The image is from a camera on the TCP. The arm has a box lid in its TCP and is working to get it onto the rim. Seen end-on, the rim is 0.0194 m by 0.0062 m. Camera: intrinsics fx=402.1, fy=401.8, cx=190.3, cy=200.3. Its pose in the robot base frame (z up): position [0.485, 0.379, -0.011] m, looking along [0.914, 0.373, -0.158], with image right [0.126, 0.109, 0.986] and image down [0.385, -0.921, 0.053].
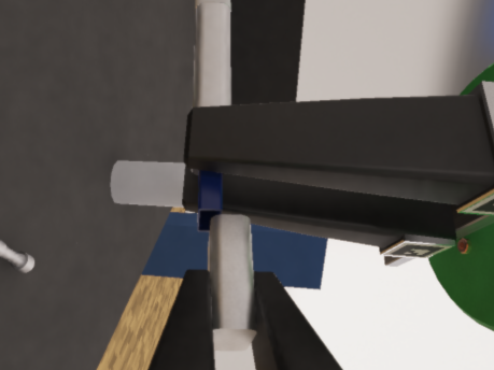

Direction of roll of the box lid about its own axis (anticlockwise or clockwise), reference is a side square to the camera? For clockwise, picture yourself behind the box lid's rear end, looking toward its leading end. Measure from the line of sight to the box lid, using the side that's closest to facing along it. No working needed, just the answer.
Clockwise
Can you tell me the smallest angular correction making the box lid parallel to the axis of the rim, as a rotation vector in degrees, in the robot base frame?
[1, 1, 9]
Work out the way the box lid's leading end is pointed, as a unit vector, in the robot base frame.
[0.16, 0.98, -0.10]
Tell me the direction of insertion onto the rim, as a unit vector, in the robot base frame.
[0.00, 1.00, -0.08]
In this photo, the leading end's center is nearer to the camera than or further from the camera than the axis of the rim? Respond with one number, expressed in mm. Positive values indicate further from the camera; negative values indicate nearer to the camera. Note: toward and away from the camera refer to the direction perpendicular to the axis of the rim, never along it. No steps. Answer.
5.5
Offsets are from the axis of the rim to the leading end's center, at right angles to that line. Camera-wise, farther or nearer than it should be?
Farther
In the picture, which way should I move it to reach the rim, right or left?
left
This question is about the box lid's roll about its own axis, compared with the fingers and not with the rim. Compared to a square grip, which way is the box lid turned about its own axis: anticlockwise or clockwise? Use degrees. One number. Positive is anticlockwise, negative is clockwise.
0
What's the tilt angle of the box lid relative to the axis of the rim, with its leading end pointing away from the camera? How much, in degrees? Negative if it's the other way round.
9
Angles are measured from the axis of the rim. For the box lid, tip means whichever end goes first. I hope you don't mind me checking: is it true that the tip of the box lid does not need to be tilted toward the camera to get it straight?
No
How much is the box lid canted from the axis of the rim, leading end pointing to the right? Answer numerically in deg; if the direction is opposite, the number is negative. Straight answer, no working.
-1
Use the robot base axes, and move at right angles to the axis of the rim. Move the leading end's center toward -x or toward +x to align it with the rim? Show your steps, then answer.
Move to the right ≈ -5.4 mm, along [0.06, 0.08, 0.99]
Move further from the camera ≈ -5.5 mm, along [1.00, -0.01, -0.06]
x: -5.4 × 0.06 + -5.5 × 1.0 = -5.8 mm
Answer: -x
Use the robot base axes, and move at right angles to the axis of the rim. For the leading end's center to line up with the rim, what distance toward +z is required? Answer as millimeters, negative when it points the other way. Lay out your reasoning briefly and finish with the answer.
Move to the right ≈ -5.4 mm, along [0.06, 0.08, 0.99]
Move further from the camera ≈ -5.5 mm, along [1.00, -0.01, -0.06]
z: -5.4 × 0.99 + -5.5 × -0.06 = -5.0 mm
Answer: -5.0
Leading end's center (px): (227, 234)
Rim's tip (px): (208, 221)
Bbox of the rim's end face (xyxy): [197, 208, 222, 232]
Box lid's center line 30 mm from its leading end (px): (230, 340)
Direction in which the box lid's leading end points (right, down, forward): [0.03, -0.85, 0.53]
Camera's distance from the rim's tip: 11.4 cm
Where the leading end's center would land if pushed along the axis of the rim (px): (227, 227)
